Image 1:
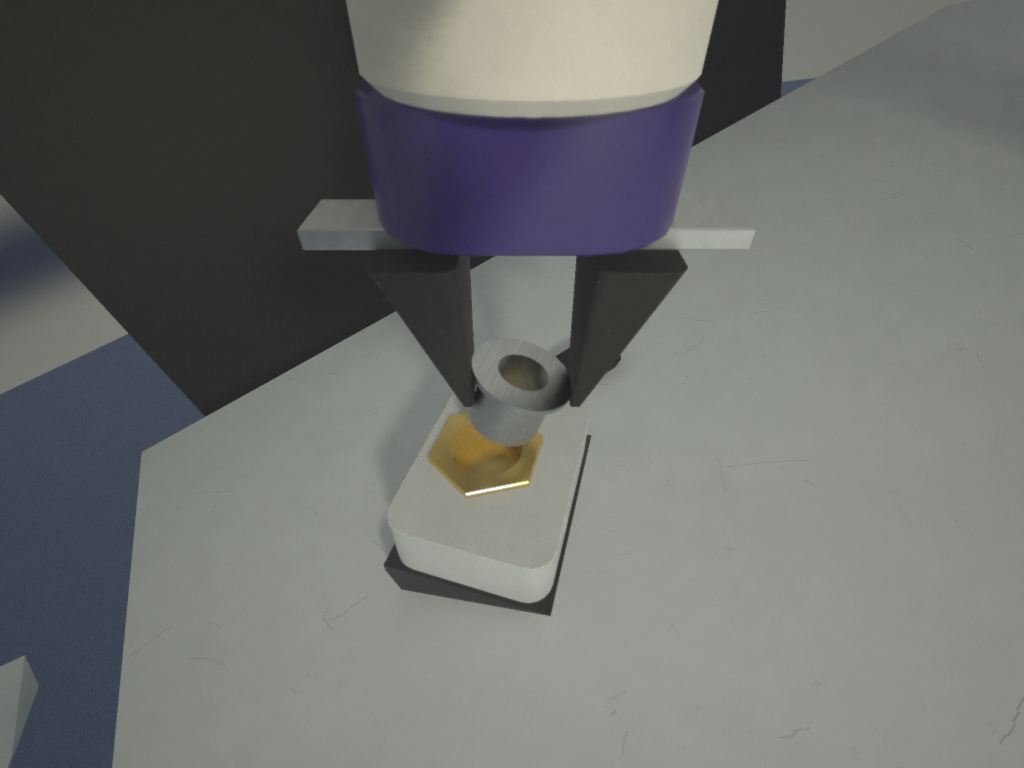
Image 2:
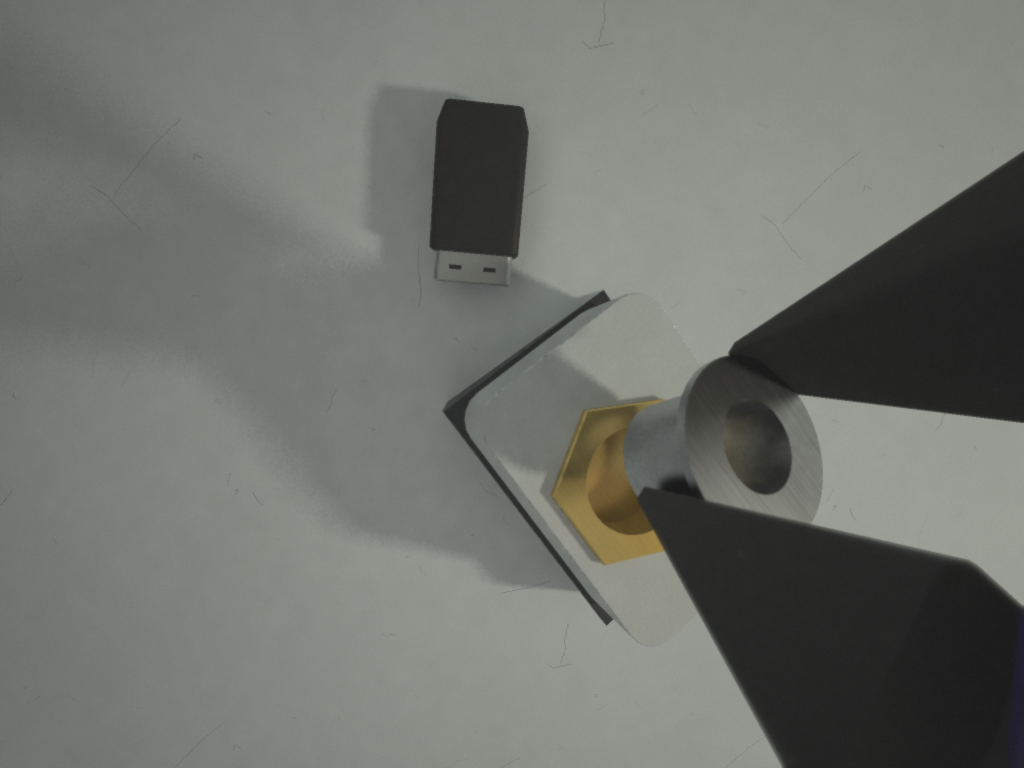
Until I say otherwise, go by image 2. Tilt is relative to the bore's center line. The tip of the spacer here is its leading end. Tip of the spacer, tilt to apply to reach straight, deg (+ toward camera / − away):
-5.3°
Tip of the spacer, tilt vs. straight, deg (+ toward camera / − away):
5.3°
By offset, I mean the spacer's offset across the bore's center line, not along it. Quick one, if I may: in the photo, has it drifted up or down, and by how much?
Up, 7 mm
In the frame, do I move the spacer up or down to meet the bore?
down
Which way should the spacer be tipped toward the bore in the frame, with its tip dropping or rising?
rising
